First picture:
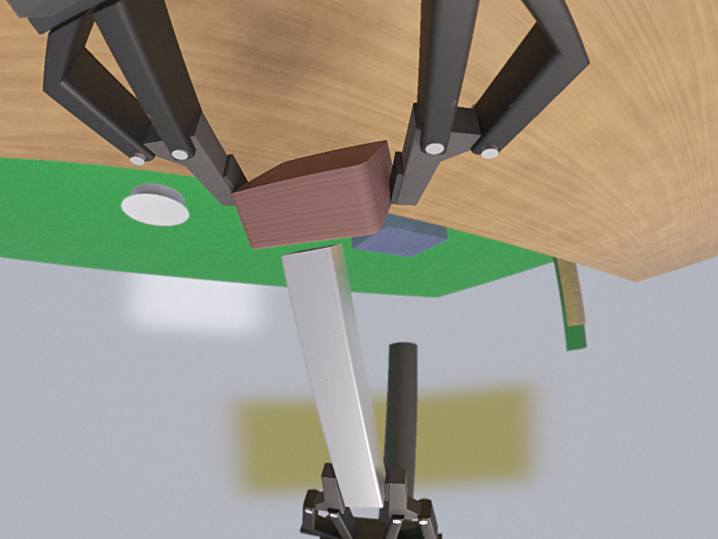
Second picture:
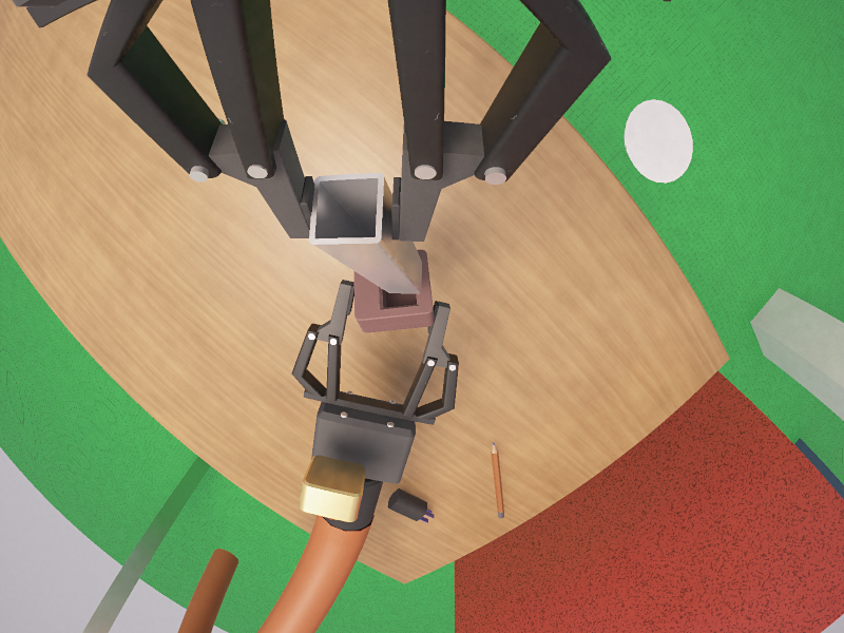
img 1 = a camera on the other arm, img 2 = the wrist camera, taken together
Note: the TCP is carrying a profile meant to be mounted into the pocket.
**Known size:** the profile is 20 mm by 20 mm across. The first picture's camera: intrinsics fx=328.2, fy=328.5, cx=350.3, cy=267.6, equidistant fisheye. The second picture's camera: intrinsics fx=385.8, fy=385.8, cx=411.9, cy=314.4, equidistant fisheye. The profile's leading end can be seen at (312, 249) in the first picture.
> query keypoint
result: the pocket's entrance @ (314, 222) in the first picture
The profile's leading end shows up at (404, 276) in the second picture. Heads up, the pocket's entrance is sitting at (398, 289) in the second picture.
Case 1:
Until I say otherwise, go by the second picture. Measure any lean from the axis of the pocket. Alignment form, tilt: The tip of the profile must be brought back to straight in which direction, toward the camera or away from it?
The tip must be brought back 20° toward the camera.

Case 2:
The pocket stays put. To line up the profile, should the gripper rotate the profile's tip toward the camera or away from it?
Rotate the tip 20° toward the camera.

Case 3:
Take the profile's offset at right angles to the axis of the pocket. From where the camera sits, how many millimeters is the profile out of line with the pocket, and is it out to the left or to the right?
5.4 mm, to the right

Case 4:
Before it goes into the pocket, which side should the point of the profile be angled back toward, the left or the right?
It should be angled back toward the left.

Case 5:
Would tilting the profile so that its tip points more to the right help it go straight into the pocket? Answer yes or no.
no

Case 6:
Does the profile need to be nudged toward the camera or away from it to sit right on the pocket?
Toward it

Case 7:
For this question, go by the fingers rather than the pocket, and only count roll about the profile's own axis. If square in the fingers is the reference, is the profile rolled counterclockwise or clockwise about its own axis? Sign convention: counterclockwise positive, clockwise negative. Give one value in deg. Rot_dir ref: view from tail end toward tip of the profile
0

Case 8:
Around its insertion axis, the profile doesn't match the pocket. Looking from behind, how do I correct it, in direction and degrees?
Counter-clockwise by 8°

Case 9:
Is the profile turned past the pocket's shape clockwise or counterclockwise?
clockwise

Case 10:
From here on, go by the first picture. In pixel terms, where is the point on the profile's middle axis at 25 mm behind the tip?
(324, 310)

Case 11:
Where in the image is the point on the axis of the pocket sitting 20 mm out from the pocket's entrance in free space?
(328, 269)

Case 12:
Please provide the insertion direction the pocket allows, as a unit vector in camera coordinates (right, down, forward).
[-0.24, -0.86, -0.46]

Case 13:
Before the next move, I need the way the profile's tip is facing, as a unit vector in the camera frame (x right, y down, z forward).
[-0.18, -0.98, -0.12]

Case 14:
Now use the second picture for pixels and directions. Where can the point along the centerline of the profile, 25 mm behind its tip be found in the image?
(399, 269)

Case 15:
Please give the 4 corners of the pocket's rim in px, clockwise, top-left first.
(381, 277), (414, 273), (416, 302), (382, 306)

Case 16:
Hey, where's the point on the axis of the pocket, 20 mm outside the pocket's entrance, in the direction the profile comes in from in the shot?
(394, 273)

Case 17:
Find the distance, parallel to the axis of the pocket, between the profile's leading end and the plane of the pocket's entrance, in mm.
11.5 mm

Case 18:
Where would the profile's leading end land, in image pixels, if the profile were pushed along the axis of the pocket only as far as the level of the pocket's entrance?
(406, 285)

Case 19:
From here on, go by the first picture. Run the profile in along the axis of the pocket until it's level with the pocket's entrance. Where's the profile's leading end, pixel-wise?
(304, 222)
